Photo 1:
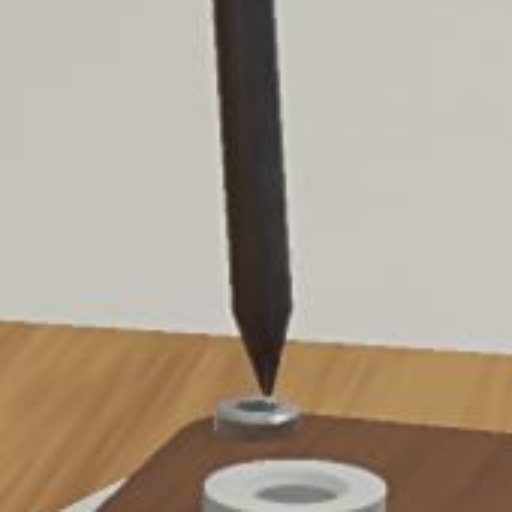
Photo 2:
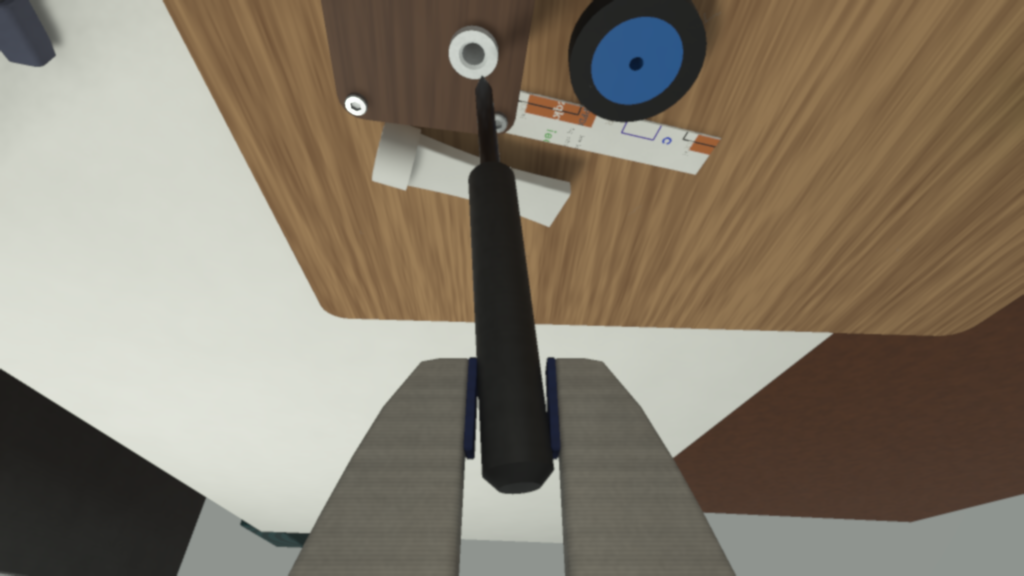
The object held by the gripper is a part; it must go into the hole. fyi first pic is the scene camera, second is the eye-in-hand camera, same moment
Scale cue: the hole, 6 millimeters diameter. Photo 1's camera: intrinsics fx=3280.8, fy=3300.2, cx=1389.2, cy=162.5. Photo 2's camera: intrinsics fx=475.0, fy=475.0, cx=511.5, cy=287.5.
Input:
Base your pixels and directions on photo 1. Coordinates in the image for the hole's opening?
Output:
(296, 487)
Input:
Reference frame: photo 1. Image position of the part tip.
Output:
(267, 395)
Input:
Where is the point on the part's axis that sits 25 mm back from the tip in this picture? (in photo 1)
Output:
(247, 62)
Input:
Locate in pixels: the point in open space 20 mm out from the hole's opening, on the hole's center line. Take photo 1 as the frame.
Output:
(309, 224)
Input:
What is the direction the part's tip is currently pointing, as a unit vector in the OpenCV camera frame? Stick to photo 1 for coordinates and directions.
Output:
[-0.02, 0.98, 0.22]
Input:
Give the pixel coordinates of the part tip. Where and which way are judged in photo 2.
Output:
(482, 76)
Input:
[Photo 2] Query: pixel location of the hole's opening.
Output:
(473, 55)
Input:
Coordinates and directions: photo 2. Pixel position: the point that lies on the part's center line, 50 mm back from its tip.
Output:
(494, 213)
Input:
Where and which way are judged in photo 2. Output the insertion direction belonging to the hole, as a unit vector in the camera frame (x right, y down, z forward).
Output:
[0.02, -0.80, 0.60]
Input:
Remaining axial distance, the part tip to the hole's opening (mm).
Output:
6.2 mm
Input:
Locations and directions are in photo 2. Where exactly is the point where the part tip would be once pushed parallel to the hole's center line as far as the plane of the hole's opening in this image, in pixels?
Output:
(483, 64)
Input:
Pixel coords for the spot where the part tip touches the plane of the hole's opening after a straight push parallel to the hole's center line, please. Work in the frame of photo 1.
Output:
(263, 475)
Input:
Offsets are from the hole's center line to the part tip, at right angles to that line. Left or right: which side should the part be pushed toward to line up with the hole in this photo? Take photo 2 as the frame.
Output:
left
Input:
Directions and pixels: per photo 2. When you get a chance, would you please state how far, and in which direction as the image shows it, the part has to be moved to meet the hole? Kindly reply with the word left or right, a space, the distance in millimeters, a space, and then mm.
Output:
left 2.9 mm
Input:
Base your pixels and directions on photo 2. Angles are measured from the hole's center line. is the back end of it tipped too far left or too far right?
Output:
right
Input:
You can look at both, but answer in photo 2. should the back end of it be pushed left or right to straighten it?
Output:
left
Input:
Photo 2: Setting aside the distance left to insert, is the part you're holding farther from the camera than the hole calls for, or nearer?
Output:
Farther
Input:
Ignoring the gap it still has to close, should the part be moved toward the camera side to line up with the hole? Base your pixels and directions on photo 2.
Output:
Yes
